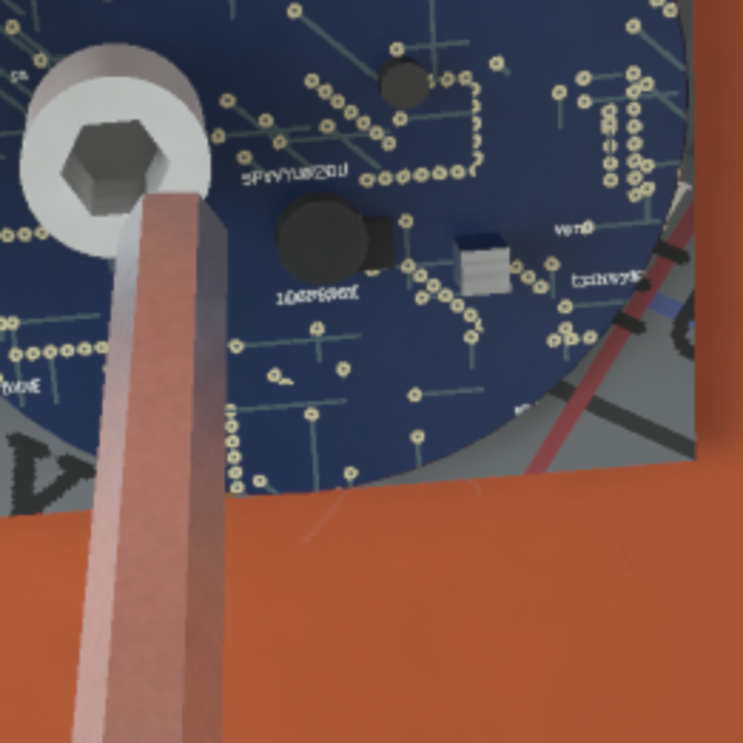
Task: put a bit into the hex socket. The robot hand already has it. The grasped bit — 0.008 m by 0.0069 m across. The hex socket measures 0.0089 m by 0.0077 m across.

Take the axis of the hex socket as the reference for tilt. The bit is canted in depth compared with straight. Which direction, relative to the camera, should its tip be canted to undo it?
Away from the camera

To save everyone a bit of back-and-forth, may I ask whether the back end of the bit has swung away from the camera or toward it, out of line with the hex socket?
Away

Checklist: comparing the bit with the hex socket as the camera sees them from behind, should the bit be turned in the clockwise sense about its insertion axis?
No

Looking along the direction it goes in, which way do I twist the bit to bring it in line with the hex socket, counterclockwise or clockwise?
Twist it 3° counterclockwise.

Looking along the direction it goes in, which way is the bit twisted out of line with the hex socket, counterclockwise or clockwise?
It's twisted 3° clockwise out of line.

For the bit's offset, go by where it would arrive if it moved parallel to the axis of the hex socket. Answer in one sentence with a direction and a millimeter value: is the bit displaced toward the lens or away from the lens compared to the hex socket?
It is displaced 1.5 mm away from the lens.

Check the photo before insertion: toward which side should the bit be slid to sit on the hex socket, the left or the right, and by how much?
The left, 4.1 mm

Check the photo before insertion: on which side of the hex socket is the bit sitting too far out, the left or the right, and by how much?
The right, 4.1 mm

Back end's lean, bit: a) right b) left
b
